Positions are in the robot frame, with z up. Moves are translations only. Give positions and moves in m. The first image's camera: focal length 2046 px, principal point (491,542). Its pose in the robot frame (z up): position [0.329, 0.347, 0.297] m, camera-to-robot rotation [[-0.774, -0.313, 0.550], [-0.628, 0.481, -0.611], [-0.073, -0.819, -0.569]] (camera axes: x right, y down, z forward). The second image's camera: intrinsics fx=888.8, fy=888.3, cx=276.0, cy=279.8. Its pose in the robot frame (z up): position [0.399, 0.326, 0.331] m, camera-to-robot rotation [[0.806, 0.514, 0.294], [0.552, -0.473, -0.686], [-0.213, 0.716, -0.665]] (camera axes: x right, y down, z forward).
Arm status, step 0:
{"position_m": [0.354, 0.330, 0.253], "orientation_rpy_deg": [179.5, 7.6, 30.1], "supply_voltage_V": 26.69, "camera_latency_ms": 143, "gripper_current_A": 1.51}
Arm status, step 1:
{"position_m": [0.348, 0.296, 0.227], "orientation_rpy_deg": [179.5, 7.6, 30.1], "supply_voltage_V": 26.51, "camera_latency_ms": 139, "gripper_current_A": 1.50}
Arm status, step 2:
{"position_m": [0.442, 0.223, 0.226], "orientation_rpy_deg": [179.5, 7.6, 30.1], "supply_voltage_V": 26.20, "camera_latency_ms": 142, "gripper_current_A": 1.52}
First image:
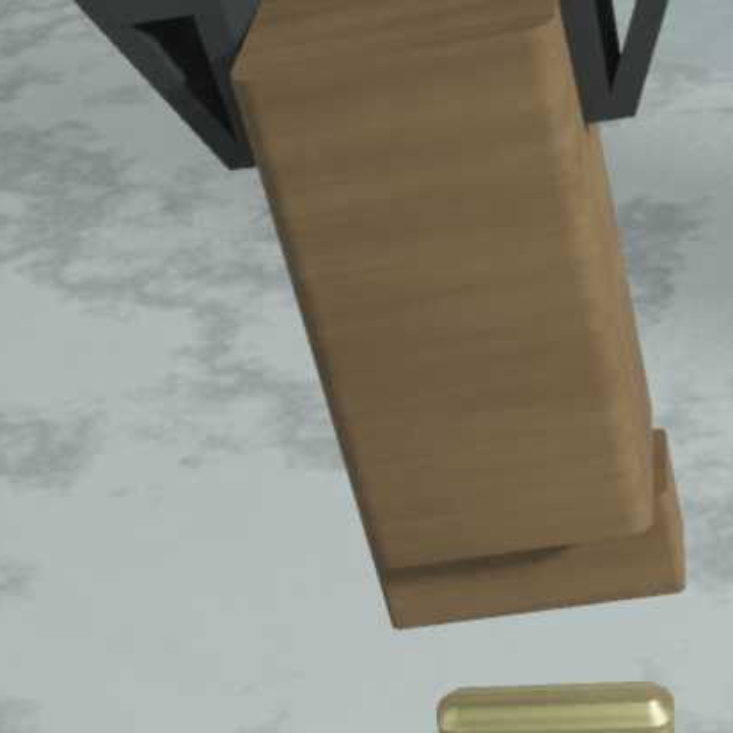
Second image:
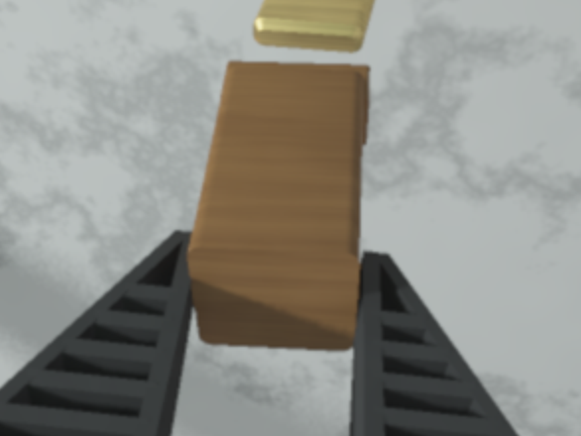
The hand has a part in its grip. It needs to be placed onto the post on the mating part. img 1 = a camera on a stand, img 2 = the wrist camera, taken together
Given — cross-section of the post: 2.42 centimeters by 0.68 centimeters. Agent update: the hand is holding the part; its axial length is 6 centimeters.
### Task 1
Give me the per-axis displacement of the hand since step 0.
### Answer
[0.088, -0.107, -0.027]
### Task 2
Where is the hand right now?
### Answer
[0.442, 0.223, 0.226]
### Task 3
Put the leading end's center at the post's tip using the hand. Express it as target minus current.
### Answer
[-0.003, 0.002, -0.012]
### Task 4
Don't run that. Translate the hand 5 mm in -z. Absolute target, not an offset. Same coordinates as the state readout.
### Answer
[0.442, 0.223, 0.221]
